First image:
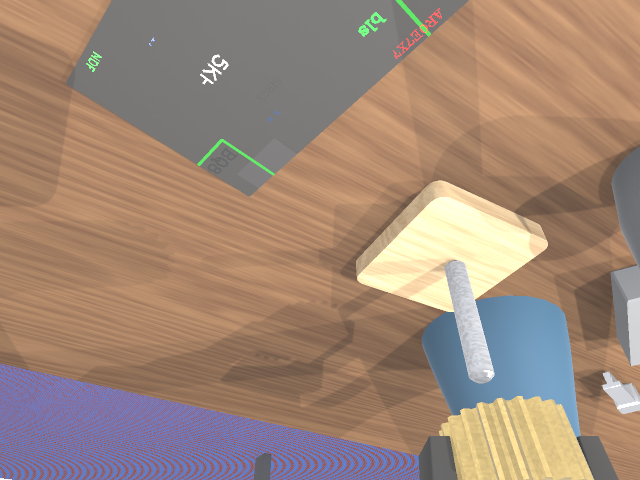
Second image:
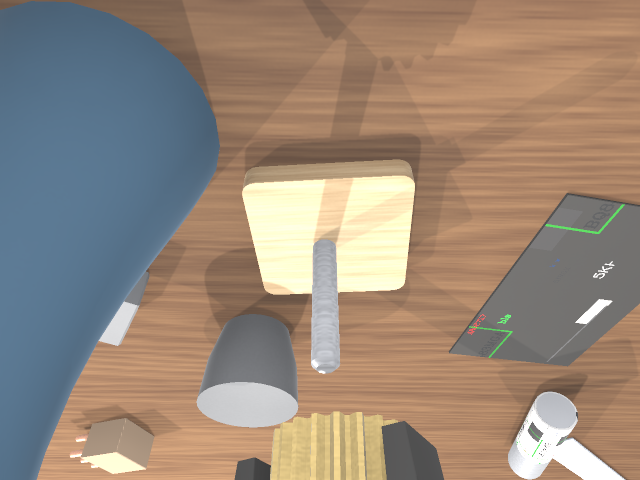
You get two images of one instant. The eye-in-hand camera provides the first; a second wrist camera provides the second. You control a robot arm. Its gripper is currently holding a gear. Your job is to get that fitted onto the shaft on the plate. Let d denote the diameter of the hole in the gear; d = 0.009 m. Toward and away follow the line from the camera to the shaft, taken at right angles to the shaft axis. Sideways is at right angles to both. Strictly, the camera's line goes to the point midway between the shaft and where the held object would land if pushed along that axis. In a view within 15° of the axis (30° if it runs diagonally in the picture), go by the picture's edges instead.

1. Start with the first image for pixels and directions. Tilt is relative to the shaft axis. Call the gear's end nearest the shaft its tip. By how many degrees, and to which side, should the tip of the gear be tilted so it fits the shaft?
4° to the right
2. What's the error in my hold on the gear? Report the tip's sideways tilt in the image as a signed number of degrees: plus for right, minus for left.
-4°
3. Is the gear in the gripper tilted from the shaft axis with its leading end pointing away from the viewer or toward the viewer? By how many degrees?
away, 2°
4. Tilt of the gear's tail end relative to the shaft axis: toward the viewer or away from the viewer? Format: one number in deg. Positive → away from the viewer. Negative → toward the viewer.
-2
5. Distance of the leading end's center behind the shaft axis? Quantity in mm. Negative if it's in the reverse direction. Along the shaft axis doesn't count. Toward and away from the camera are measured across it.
-5.4
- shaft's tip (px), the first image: [482, 380]
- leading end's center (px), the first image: [500, 423]
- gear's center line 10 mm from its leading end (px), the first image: [514, 467]
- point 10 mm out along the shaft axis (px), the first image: [491, 417]
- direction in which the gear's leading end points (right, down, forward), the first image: [-0.05, -0.71, 0.70]
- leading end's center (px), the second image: [341, 436]
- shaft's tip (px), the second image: [325, 368]
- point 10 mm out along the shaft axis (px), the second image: [326, 411]
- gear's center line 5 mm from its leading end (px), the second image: [341, 461]
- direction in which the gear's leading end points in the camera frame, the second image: [0.01, -0.76, 0.65]
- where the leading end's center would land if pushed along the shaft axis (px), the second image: [339, 378]
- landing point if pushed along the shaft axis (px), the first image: [486, 370]
